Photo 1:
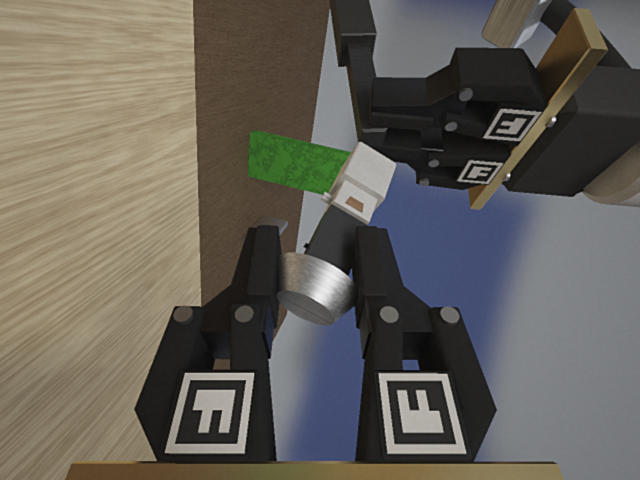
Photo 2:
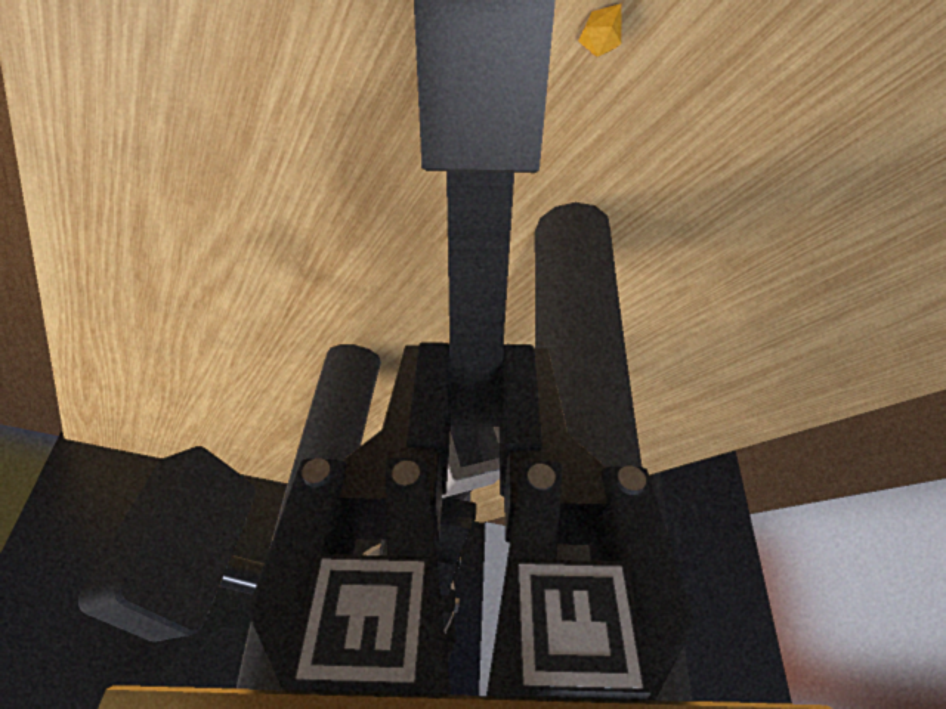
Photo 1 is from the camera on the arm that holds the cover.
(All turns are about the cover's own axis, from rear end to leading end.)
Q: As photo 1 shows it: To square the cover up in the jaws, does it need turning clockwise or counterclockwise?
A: Counterclockwise
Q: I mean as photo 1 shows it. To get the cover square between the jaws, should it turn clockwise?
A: No
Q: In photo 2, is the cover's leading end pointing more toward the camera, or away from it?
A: Toward
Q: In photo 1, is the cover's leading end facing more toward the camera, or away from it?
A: Away
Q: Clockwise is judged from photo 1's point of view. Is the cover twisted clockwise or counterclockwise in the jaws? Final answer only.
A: Clockwise
